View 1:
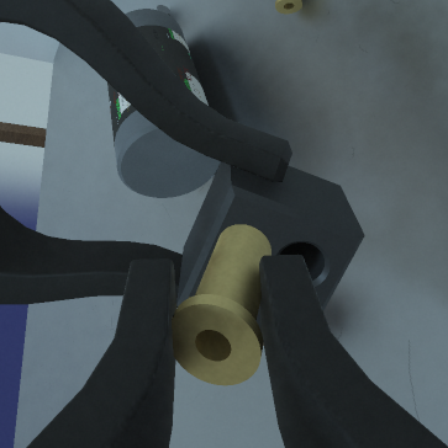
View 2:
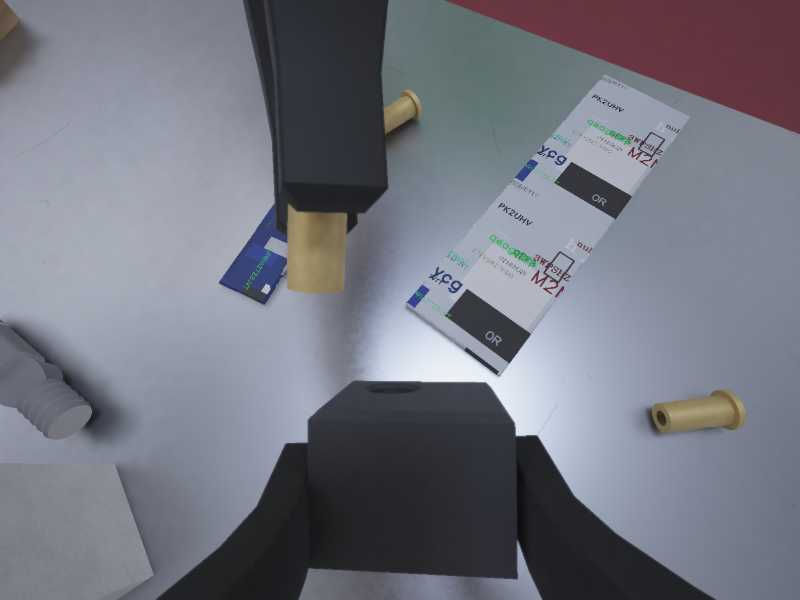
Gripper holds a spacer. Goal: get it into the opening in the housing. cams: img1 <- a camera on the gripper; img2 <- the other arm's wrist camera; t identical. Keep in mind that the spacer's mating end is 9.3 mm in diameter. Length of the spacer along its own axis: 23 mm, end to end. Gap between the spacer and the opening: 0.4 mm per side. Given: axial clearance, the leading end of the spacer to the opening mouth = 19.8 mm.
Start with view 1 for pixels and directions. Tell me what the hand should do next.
Tilt the spacer's tail end 13 deg right, pivoting on its tip. Shift the spacer 10 mm right and 19 mm away from the camera. Then slide it straight in.
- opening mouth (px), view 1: (301, 265)
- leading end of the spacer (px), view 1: (244, 248)
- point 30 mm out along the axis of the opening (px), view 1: (330, 379)
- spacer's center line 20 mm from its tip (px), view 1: (217, 331)
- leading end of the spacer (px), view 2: (315, 288)
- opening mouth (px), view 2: (392, 387)
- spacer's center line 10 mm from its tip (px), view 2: (317, 227)
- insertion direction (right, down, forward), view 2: [0.01, 1.00, -0.02]
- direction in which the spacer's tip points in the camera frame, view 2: [-0.07, 0.98, 0.19]
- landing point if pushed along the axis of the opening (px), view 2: (316, 407)
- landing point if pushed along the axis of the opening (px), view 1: (240, 194)

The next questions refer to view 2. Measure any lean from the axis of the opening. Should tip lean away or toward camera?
toward

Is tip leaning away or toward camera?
away

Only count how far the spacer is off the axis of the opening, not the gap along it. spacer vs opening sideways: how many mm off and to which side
14 mm, left
